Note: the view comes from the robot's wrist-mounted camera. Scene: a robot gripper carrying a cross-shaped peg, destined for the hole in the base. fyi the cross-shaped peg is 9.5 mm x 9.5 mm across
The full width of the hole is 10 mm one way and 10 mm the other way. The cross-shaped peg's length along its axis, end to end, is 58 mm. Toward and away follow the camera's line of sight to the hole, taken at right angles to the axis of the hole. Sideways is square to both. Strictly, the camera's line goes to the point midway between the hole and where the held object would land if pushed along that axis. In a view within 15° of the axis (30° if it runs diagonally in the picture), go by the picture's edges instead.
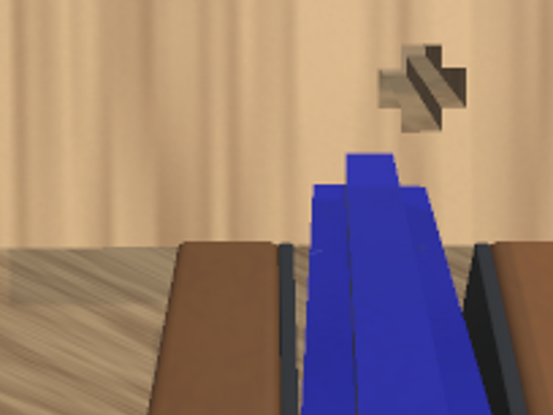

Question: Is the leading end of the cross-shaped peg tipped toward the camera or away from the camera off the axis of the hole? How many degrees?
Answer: away, 2 deg
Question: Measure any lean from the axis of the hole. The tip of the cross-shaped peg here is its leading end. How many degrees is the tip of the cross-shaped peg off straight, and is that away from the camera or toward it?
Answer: 2°, away from the camera
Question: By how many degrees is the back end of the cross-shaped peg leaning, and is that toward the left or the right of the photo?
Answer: 3°, toward the left.
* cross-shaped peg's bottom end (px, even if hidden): [368, 206]
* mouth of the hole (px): [421, 88]
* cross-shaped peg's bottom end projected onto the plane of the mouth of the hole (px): [342, 117]
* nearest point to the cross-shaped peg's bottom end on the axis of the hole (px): [473, 167]
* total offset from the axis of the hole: 9.5 mm
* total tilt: 4 deg
